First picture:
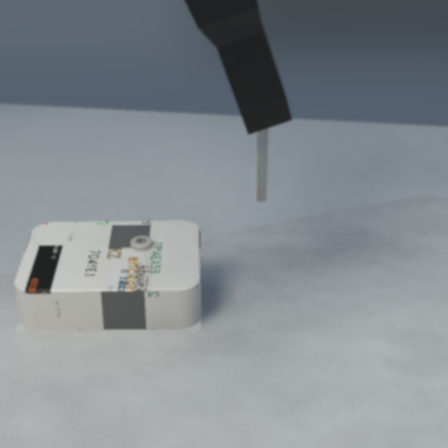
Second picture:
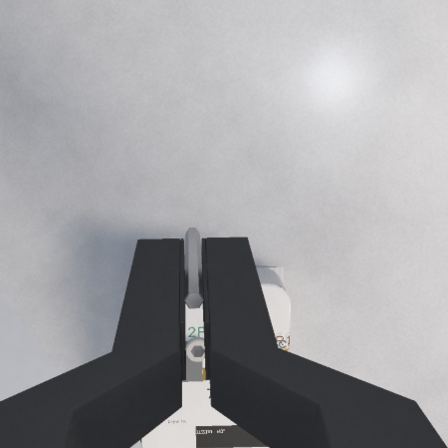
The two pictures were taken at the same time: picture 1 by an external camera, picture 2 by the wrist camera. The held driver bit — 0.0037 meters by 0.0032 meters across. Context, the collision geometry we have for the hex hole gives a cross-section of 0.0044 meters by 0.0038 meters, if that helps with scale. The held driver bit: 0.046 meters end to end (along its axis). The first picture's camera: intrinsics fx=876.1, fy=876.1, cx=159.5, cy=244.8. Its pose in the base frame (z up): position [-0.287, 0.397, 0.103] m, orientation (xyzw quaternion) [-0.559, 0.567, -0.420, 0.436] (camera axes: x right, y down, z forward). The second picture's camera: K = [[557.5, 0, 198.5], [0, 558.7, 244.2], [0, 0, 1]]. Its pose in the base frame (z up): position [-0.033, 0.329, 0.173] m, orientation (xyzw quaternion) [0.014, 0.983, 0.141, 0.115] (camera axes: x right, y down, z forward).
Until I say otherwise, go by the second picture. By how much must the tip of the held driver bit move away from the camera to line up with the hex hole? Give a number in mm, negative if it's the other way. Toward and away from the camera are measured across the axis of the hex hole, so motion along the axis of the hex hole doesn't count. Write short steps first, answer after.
The second picture: leading end at x=192, y=233, hex hole at x=197, y=351
The first picture: leading end at x=261, y=199, hex hole at x=141, y=240
Let g be the gap along the axis, d the offset away from the second picture's camera, and s the offset to the right in the second picture
s ≈ -0.5 mm
In the second picture it looks -29.8 mm out along the axis: 0.46 g + 0.89 d = -29.8
In the first picture it looks 11.5 mm out along the axis: 0.87 g + 0.04 d - 0.48 s = 11.5
Solving: g = 14.8 mm, d = -41.2 mm
Answer: 41.2
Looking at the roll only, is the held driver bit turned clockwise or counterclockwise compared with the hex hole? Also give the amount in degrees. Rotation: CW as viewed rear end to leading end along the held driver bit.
0 degrees
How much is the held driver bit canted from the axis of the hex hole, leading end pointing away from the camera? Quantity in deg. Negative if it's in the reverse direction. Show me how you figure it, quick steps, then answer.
If it were straight, the held driver bit would be seen about 15° from end-on
It's seen about 15° from end-on
Its rear end leans 15 - 15 = 0°
Answer: 0
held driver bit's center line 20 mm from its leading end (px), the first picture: x=262, y=144
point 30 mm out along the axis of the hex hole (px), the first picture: x=137, y=161
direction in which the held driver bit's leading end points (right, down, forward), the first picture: [0.04, 0.87, 0.49]
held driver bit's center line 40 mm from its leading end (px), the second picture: x=193, y=289
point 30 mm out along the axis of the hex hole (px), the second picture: x=199, y=407
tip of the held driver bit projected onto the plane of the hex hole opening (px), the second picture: x=192, y=219
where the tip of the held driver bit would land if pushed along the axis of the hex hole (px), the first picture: x=260, y=237
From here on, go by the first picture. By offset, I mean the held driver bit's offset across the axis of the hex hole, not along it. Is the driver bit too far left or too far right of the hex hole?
right
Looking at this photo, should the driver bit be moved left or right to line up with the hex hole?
It should be moved left.
